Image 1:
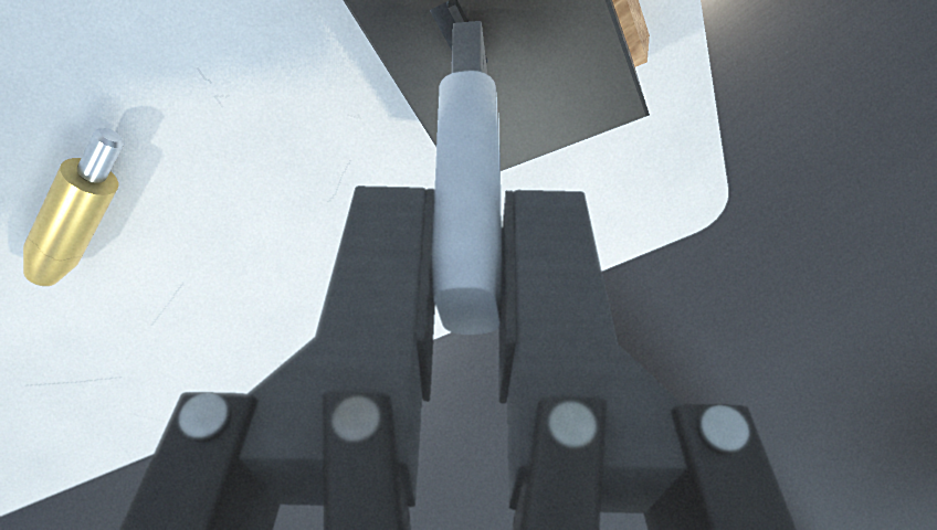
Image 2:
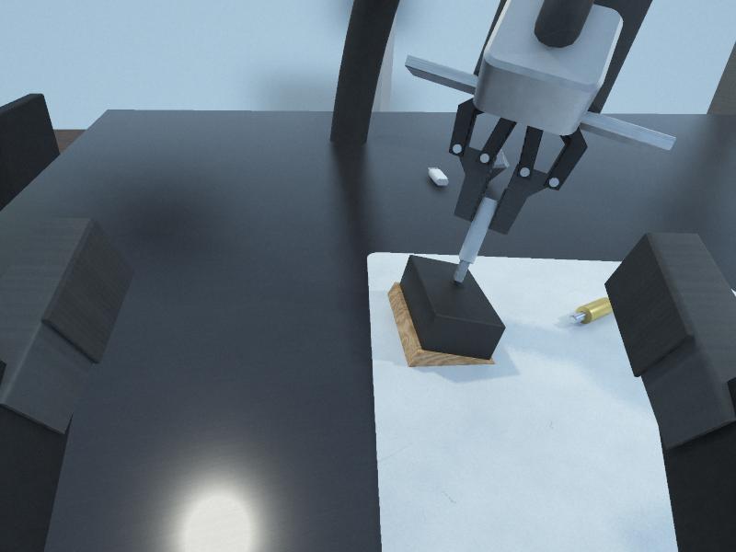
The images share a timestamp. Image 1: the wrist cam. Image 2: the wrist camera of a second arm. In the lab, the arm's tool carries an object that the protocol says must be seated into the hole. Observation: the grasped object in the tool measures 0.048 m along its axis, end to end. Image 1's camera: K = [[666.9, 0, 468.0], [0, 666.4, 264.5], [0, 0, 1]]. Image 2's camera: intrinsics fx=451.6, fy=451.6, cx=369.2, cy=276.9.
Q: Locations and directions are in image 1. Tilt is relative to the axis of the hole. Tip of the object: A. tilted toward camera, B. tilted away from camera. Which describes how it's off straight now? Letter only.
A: A

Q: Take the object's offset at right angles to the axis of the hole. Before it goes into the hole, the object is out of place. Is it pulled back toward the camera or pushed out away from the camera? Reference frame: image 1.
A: Pushed out

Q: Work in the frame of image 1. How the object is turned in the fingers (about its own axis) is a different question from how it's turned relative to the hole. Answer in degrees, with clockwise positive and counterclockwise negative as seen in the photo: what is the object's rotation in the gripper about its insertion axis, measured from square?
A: -7.3°

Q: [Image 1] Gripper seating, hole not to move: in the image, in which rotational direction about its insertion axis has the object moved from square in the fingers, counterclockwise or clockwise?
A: Counterclockwise

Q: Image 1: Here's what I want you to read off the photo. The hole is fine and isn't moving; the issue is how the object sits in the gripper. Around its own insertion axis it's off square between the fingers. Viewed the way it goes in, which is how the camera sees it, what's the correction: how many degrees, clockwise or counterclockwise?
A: 7.3 degrees clockwise

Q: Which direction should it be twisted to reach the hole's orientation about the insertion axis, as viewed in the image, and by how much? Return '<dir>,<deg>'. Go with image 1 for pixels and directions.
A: counterclockwise,19.9

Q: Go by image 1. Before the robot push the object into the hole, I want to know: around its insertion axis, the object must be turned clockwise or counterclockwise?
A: Counterclockwise

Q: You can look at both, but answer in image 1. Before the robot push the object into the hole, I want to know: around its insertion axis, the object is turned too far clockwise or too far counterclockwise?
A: Too far clockwise

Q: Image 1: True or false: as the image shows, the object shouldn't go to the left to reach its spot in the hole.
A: False

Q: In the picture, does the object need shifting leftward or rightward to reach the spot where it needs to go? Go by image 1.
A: It needs shifting leftward.
